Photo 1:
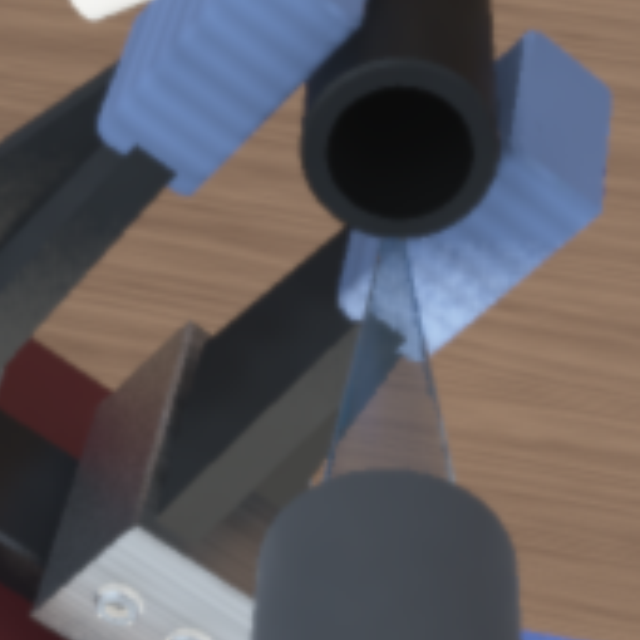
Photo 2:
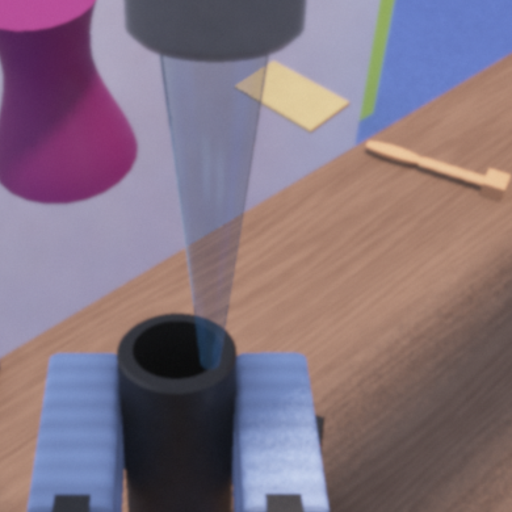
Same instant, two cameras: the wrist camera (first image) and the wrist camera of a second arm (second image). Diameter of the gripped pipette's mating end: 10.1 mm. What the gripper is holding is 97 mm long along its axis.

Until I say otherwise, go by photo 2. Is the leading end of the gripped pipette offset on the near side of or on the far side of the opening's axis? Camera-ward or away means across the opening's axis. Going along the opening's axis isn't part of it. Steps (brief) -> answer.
Photo 2: leading end at [210, 363], opening at [176, 348]
Photo 1: leading end at [393, 249], opening at [399, 154]
Let g be the gap along the axis, d the offset away from photo 2's camera, and s the offset to the right in photo 2
s ≈ 4.0 mm
In photo 2 it looks -1.8 mm out along the axis: 0.76 g + 0.66 d - 0.02 s = -1.8
In photo 1 it looks 6.9 mm out along the axis: 0.45 g - 0.68 d + 0.58 s = 6.9
Solving: g = 2.3 mm, d = -5.2 mm
=> near side
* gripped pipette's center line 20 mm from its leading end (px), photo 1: [390, 397]
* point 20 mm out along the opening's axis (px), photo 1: [397, 293]
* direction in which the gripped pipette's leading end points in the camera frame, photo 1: [0.04, -0.61, 0.79]
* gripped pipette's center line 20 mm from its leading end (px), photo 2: [212, 214]
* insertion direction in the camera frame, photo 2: [0.01, 0.84, 0.54]
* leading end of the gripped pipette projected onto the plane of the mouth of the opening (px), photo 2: [210, 378]
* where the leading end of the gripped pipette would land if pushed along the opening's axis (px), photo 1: [393, 234]
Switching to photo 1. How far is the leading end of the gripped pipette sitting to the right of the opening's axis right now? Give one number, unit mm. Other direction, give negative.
-0.4
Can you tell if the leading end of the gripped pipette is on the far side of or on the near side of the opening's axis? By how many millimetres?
far side, 6.6 mm
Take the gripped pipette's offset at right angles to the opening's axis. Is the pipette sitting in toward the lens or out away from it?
out
